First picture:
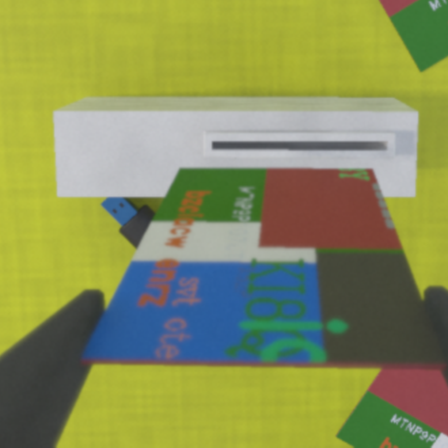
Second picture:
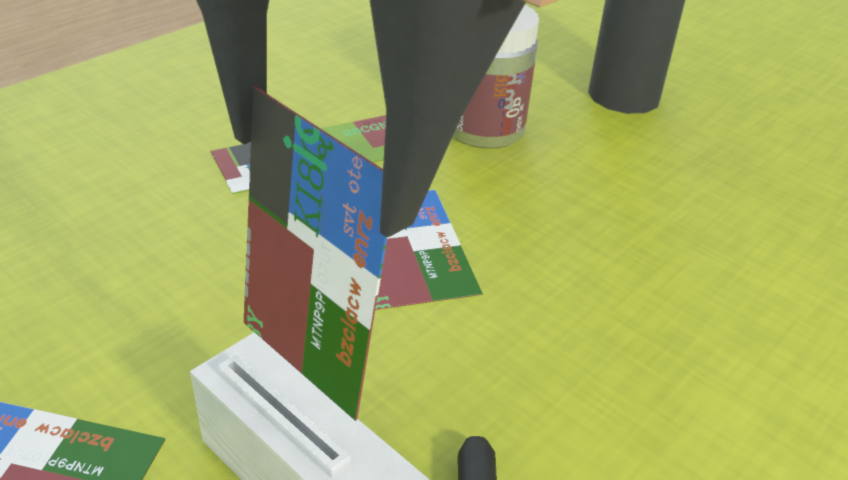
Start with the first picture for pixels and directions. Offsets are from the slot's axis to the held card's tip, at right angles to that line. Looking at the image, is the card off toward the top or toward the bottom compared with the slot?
It's off toward the bottom of the image.

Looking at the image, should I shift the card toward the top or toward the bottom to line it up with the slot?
Shift it toward the top of the image.

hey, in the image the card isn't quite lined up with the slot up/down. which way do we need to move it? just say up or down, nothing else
up

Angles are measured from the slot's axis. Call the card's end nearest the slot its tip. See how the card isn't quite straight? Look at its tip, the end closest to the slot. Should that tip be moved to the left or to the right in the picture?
Left

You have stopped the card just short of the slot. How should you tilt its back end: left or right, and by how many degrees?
Right, 3°

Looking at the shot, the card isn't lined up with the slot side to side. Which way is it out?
Left

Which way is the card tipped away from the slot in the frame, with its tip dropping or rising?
rising

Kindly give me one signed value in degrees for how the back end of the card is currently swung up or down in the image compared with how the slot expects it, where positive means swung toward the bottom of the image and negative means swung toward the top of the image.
+6°

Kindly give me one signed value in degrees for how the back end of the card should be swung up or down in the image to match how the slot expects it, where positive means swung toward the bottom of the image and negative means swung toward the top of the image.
-6°
